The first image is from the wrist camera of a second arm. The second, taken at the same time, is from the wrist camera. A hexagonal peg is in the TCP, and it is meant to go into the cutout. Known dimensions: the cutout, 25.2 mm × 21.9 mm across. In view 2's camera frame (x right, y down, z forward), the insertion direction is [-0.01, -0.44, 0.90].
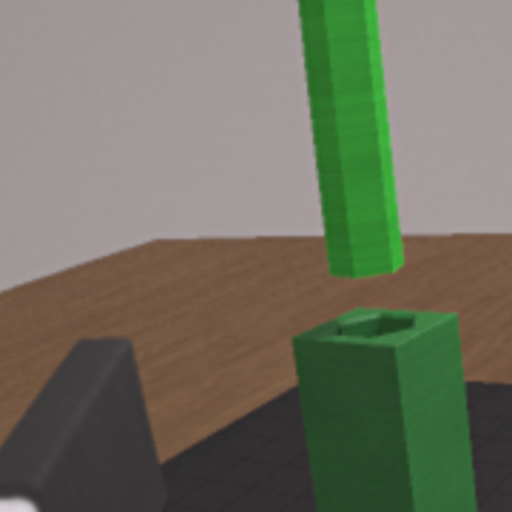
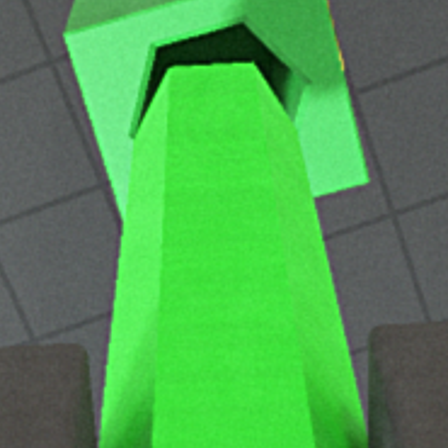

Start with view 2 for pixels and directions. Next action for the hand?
Turn the hexagonal peg 12° counterclockwise, as seen from its rear end. Move the hexagonal peg 0.0012 m away from the camera. Then push it straight in.
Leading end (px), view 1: (367, 269)
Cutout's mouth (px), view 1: (374, 324)
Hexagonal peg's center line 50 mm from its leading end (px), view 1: (347, 93)
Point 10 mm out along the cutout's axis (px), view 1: (370, 291)
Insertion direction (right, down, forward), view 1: [0.09, 0.95, 0.29]
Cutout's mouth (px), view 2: (220, 109)
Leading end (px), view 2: (215, 135)
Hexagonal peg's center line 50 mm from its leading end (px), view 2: (223, 277)
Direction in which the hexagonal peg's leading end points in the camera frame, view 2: [-0.01, -0.44, 0.90]
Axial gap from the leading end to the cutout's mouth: 0.0167 m
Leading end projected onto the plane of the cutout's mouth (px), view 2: (213, 102)
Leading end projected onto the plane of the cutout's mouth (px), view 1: (373, 326)
